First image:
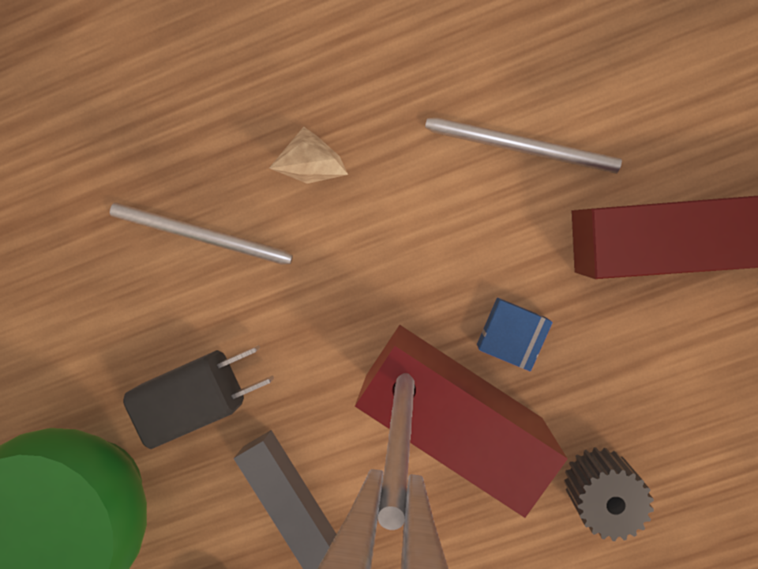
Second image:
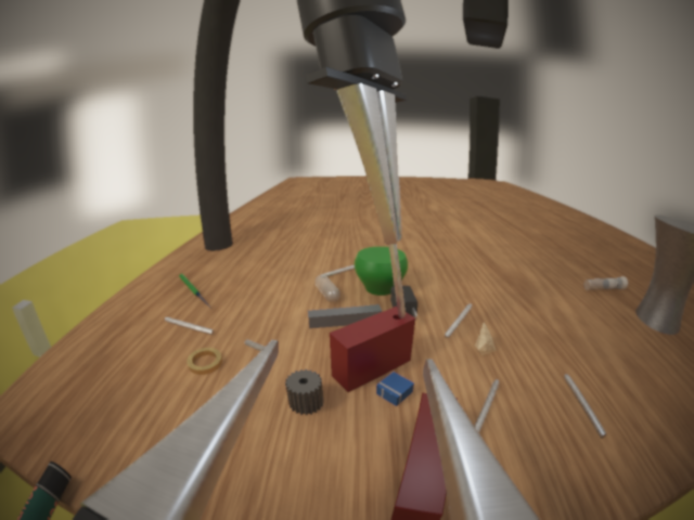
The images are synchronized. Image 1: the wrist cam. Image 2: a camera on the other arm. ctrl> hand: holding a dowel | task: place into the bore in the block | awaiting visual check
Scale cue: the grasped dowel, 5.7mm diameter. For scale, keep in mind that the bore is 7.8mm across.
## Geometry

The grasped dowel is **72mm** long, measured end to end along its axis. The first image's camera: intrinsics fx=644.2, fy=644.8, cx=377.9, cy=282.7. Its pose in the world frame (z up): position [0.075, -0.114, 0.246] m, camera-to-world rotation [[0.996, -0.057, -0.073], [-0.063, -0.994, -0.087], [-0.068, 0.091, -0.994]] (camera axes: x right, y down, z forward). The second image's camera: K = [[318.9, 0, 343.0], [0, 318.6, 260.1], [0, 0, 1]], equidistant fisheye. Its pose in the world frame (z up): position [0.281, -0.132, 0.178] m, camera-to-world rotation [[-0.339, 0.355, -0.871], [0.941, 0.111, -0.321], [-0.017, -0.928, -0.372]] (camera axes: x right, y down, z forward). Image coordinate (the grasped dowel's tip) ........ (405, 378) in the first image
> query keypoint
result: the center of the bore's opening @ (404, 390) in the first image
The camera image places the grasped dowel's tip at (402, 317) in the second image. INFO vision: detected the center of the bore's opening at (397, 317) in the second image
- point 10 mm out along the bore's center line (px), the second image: (398, 306)
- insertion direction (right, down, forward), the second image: [0.02, 0.93, 0.37]
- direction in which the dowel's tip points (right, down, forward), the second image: [0.18, 0.94, 0.28]
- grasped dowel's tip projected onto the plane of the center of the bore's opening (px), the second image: (402, 318)
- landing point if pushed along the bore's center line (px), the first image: (405, 377)
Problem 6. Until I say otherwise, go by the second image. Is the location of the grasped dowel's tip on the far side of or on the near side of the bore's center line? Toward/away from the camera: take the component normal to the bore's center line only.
near side
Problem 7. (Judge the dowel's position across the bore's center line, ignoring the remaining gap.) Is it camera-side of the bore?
Yes.
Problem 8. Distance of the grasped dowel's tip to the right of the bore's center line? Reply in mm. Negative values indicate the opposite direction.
3.8
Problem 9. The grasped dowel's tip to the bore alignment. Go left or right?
left
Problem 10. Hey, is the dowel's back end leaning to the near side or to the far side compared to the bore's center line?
far side
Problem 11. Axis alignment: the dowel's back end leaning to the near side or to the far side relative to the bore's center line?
far side
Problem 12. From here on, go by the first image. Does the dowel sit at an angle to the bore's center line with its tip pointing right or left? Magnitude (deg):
1° right
